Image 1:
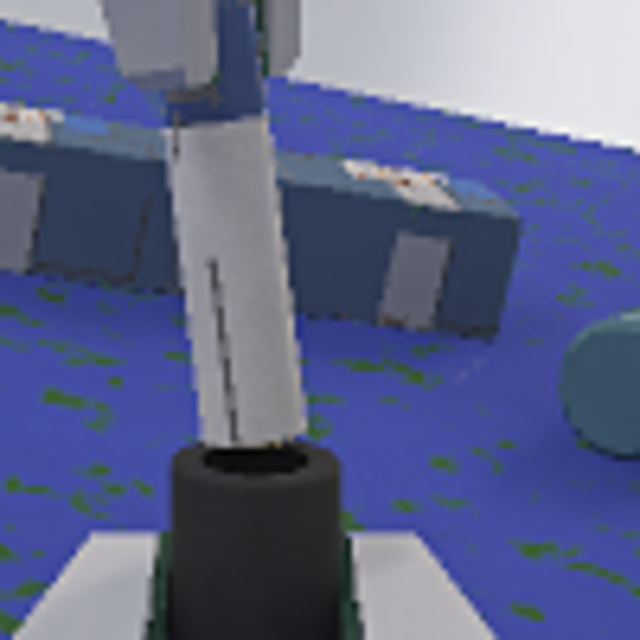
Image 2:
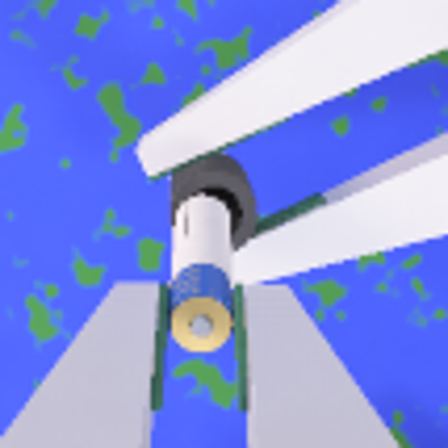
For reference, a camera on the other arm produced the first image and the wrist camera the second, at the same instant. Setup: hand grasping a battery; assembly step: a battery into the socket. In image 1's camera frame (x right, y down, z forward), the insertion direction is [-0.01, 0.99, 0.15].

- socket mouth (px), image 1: [255, 459]
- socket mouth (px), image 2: [213, 214]
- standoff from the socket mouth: 1.4 mm
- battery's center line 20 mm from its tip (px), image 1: [230, 242]
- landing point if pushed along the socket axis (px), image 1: [255, 452]
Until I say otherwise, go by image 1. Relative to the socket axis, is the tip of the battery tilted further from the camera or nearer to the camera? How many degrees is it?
nearer, 6°
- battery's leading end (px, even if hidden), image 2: [202, 220]
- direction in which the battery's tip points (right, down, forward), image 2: [-0.01, -0.24, 0.97]
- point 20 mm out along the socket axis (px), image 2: [218, 237]
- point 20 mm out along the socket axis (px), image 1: [258, 261]
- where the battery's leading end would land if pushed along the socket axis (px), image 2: [202, 219]
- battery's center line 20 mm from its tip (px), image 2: [202, 262]
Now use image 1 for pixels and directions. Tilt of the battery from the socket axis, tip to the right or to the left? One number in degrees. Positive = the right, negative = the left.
8
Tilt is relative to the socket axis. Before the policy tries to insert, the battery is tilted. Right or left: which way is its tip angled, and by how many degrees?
Right, 8 degrees
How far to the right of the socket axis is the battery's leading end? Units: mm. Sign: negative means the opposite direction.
-0.1
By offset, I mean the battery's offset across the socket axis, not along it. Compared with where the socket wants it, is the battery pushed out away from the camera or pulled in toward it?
Pushed out
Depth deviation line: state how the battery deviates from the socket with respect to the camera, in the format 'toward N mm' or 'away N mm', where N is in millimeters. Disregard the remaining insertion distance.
away 2.4 mm
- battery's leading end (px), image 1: [255, 438]
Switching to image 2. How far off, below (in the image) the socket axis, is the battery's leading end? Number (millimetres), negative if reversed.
1.0
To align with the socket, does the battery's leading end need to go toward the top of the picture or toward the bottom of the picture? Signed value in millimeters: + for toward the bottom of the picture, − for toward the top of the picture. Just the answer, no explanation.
-1.0
